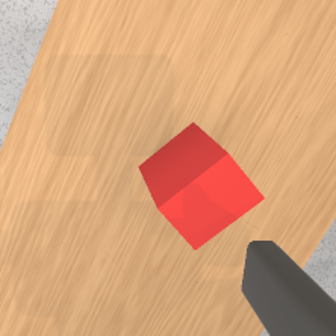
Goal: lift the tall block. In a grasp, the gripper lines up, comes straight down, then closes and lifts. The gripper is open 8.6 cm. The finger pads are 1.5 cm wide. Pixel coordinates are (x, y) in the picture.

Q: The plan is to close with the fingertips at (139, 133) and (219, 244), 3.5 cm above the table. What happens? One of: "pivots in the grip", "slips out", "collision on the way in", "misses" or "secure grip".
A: secure grip
